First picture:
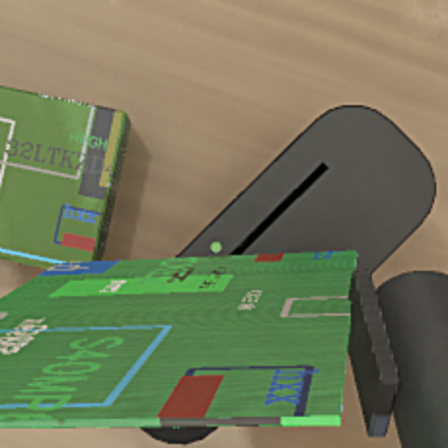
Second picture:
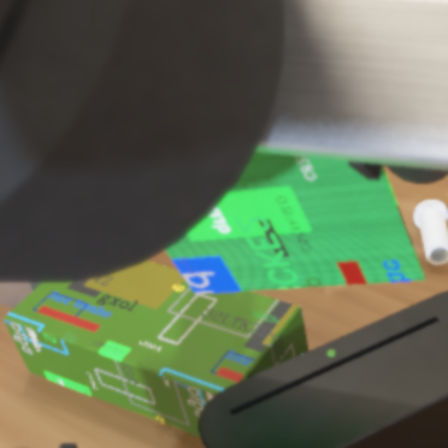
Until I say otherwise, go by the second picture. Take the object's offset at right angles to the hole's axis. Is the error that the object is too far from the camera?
Yes

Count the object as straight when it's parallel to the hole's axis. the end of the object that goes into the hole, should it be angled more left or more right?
left

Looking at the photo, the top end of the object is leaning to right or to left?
left

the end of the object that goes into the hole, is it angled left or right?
right

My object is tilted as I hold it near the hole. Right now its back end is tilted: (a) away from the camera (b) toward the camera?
b

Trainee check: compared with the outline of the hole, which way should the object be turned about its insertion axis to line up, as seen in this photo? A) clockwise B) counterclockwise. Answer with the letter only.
B

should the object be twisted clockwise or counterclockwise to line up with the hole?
counterclockwise

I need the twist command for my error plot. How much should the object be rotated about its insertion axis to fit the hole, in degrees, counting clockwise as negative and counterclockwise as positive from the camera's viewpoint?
41°

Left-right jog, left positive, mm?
-4.9 mm
